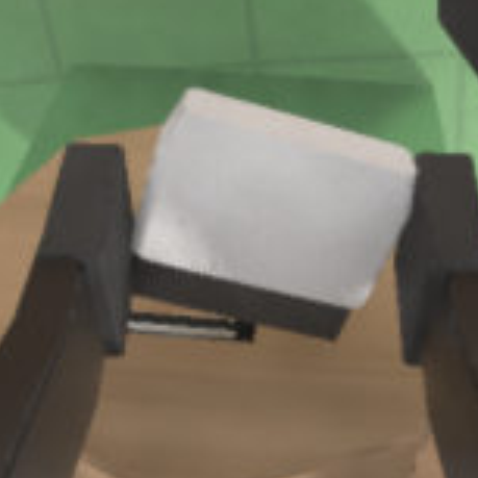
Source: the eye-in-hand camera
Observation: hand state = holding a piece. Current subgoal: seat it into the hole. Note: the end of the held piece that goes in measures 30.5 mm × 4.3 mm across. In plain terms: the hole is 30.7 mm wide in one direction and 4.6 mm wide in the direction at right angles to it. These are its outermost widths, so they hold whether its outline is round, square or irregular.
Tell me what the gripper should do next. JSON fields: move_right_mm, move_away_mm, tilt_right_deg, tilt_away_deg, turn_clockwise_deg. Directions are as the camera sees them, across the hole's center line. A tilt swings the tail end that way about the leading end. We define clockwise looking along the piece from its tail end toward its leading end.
{"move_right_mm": -11.2, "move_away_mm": 7.5, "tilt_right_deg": -16, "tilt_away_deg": -4, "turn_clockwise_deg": 4}
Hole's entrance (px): (156, 324)
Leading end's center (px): (232, 309)
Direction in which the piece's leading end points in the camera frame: [-0.31, 0.81, 0.50]
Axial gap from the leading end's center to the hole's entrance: 0.011 m
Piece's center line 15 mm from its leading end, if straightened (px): (234, 228)
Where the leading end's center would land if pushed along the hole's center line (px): (231, 359)
